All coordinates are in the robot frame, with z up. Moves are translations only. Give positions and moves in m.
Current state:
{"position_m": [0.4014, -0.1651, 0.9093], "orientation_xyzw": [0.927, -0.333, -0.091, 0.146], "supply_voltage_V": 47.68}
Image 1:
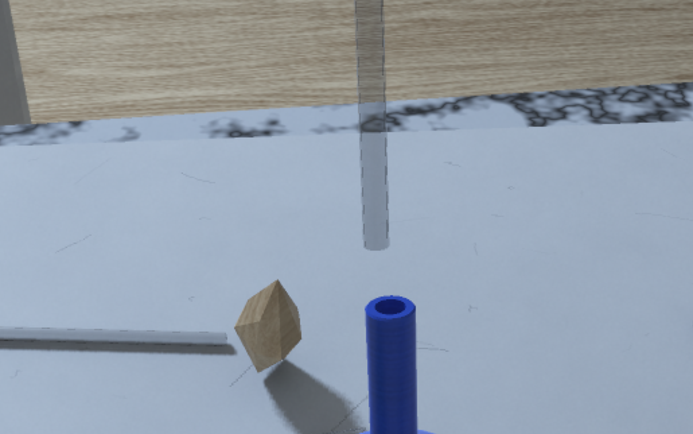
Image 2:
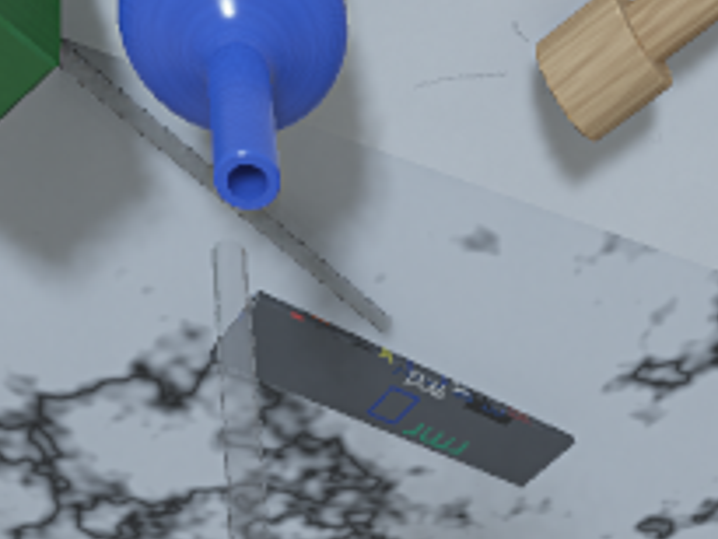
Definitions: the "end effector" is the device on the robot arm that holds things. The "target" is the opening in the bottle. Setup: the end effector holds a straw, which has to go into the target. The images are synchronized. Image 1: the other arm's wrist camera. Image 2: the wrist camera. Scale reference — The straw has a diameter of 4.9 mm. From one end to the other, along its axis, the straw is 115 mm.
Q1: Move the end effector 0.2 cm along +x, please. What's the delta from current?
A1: [0.0020, 0.0000, 0.0000]

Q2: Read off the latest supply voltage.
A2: 47.68 V
